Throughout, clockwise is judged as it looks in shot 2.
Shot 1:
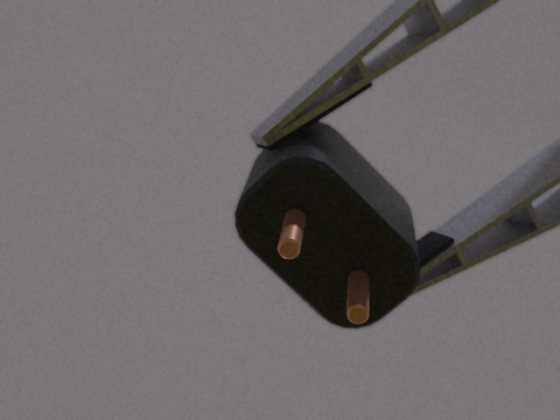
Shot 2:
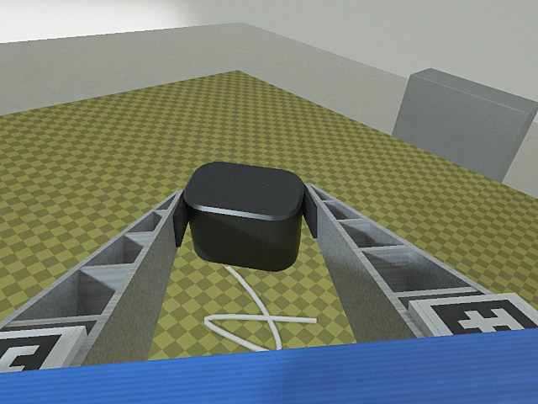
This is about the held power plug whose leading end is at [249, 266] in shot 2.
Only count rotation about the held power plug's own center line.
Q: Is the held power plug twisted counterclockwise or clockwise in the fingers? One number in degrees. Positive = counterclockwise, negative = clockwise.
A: -15.9
